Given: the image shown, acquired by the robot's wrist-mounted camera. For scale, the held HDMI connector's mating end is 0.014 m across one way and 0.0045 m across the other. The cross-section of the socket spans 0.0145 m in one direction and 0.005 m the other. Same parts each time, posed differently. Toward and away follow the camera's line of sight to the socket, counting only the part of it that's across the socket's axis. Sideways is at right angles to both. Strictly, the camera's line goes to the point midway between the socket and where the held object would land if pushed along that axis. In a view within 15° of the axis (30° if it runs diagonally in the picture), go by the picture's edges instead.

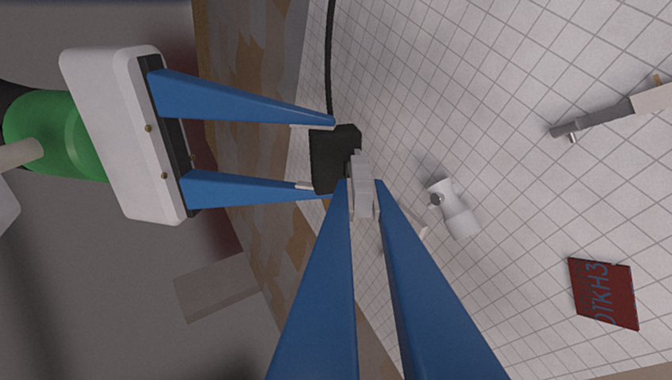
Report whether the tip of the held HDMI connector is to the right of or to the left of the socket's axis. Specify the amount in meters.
0.0091 m right
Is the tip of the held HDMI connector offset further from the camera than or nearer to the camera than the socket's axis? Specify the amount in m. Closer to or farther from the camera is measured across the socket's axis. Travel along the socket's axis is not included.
0.0052 m nearer
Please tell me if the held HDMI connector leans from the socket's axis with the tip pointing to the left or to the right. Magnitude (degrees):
14° right
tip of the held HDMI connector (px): [357, 159]
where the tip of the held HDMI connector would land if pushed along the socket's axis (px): [356, 156]
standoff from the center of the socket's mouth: 0.0033 m

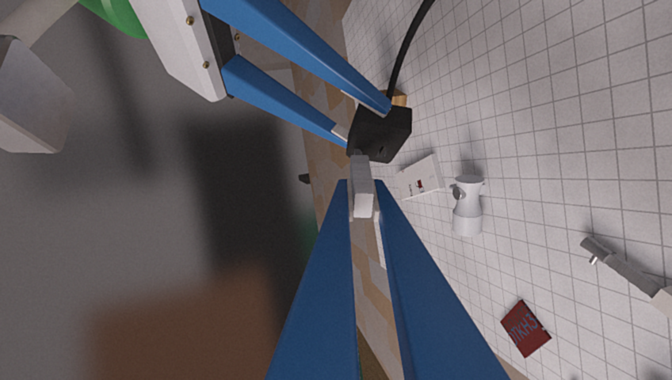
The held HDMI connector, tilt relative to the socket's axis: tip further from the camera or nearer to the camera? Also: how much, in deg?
33° further
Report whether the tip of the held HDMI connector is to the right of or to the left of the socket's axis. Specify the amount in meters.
0.0141 m left
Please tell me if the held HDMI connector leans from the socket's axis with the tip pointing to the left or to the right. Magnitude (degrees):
8° left
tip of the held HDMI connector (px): [357, 159]
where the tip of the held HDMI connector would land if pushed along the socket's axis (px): [358, 150]
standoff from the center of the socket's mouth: 0.0056 m

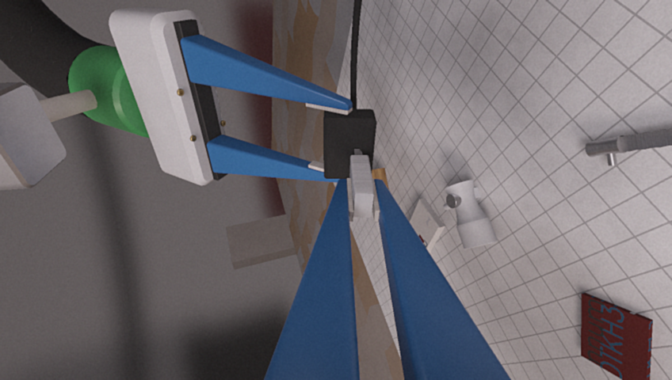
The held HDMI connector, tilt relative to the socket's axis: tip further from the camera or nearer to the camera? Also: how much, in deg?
0°
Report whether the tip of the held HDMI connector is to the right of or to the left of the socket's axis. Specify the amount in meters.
0.0000 m
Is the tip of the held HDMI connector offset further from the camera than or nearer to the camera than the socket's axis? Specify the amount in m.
0.0000 m
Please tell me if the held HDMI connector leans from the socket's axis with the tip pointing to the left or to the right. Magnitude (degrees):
0°
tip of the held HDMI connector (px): [357, 159]
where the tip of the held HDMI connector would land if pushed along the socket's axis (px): [357, 159]
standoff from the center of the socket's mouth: 0.0001 m
